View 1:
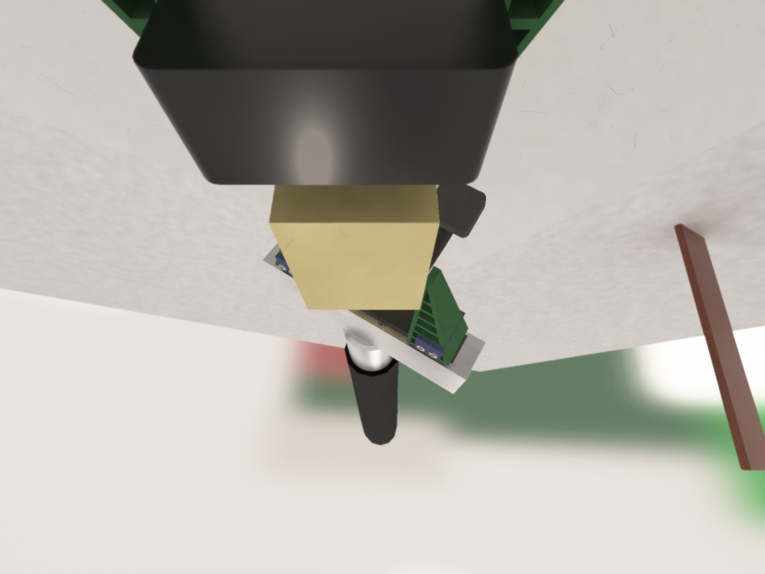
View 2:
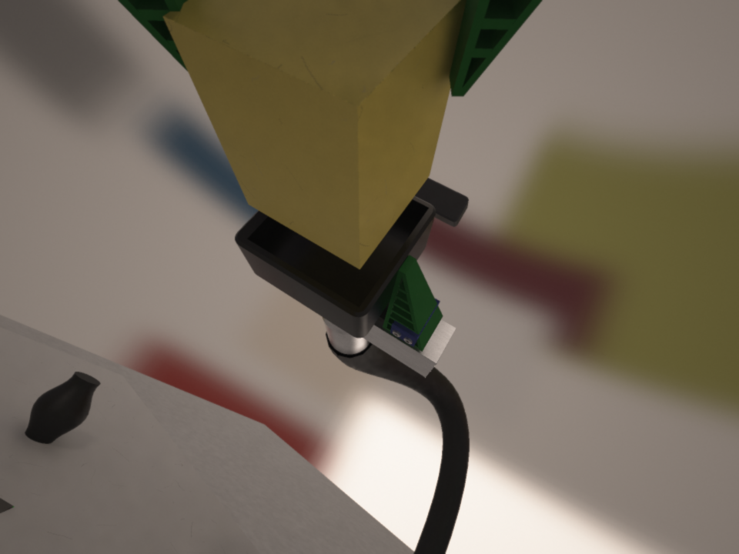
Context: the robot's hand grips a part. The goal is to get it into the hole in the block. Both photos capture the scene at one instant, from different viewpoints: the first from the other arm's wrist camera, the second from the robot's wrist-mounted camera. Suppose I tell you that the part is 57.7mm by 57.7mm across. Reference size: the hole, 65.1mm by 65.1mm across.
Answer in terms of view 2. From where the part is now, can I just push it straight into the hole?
Yes. It's lined up and straight, so guide it straight in.
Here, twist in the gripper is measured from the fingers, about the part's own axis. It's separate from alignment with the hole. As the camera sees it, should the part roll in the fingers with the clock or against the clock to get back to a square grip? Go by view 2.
against the clock
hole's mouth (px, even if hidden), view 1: (351, 100)
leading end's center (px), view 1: (356, 159)
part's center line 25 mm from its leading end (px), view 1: (360, 202)
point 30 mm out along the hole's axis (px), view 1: (357, 168)
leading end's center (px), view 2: (341, 189)
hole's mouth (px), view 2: (340, 222)
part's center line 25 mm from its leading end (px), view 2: (338, 146)
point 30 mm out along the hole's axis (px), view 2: (336, 182)
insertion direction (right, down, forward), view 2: [-0.01, 0.44, 0.90]
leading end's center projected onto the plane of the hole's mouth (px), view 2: (343, 219)
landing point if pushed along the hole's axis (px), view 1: (352, 105)
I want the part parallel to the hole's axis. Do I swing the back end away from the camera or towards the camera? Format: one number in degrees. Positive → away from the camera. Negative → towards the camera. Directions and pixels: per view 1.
0
